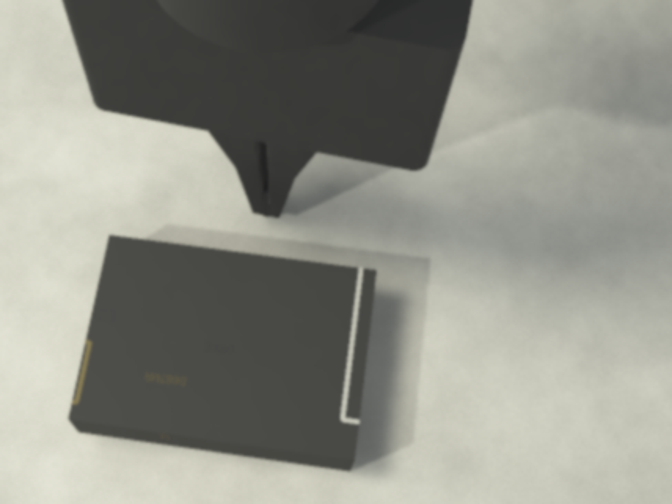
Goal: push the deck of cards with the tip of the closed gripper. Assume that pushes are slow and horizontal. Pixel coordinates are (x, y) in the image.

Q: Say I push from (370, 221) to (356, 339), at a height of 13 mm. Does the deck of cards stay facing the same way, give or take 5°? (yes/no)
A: no
